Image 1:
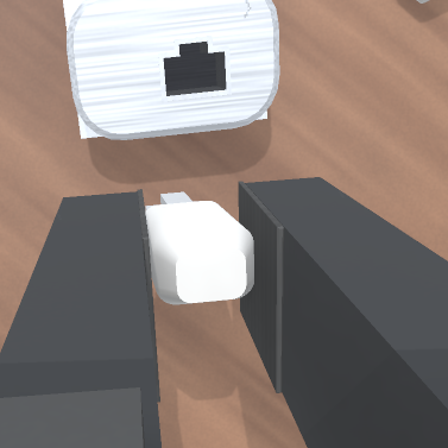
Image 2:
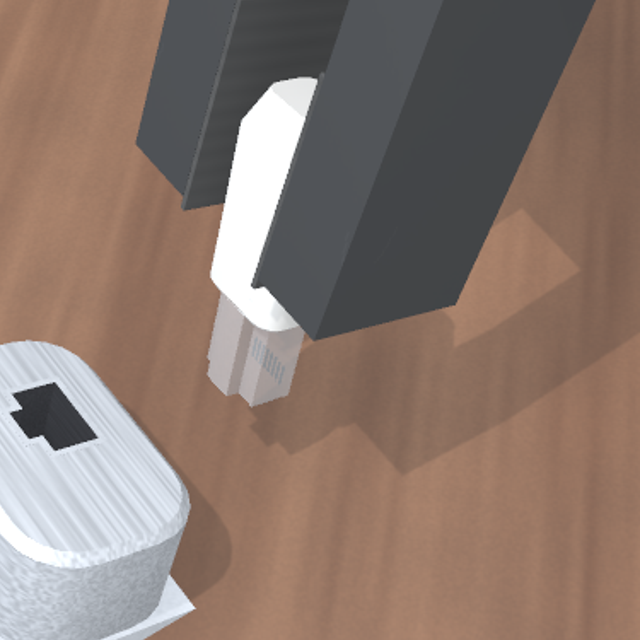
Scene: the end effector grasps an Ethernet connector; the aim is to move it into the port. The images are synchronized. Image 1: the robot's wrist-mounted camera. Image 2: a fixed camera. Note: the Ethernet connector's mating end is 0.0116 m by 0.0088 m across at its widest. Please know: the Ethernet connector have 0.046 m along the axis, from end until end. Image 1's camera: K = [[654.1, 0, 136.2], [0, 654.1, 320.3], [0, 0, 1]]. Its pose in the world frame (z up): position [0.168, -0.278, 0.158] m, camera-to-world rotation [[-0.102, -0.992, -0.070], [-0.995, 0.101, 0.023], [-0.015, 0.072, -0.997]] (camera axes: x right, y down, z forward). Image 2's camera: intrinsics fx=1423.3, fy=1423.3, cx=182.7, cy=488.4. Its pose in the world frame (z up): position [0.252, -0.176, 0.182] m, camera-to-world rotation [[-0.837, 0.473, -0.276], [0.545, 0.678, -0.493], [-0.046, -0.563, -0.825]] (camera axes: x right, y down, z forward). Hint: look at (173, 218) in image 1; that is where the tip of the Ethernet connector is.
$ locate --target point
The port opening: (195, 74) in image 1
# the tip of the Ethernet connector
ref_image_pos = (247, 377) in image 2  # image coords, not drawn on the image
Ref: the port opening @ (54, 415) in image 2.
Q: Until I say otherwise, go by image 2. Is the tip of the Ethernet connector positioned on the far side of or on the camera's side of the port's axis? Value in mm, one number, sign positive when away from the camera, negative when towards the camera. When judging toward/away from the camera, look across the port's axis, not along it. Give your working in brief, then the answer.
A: Tip at (247, 377), port at (54, 415)
Gap along the axis ≈ 4.7 mm
Pushed straight in, it lands at (238, 401)
Its miss has a component of 65.1 px away from the camera
Scale that way ≈ 4.55 px/mm
Offset = 65.1 / 4.55 = 14.3 mm
Answer: 14.3
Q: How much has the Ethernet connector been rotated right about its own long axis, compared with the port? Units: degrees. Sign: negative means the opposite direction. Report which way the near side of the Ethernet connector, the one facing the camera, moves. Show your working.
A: Across its tip, its midline runs from (222, 385) to (271, 370)
Matched to the port, that would run from (222, 385) to (270, 370)
So it's rolled about 1° left
Answer: -1
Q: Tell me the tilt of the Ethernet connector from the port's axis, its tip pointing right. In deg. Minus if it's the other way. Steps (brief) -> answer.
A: Tip at (247, 377)
10 mm back along its center line: (259, 324)
If it were straight, that would be at (264, 325)
The difference has a component of 5.4 px left
At about 7.04 px/mm, that's 5.4 / 7.04 = 0.8 mm
Its rear end leans asin(0.8 / 10) = 5° that way, so its tip points right
Answer: 5
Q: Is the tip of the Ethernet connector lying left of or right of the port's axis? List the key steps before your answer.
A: Tip at (247, 377), port at (54, 415)
Gap along the axis ≈ 4.7 mm
Pushed straight in, it lands at (238, 401)
Its miss has a component of 172.9 px right
Scale that way ≈ 6.9 px/mm
Offset = 172.9 / 6.9 = 25.1 mm
Answer: Right
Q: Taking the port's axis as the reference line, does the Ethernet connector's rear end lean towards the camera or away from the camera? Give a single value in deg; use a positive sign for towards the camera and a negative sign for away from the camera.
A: 0
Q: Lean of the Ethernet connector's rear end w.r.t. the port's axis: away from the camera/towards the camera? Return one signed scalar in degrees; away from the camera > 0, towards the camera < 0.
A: 0
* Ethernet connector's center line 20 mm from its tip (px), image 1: (186, 238)
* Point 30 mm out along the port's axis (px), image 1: (214, 81)
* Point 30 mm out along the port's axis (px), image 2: (92, 245)
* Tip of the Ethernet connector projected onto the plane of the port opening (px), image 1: (171, 213)
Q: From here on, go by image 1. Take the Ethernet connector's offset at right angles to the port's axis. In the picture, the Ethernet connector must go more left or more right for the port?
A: More right
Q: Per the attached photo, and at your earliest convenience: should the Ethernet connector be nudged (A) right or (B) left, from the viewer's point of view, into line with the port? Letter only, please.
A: A
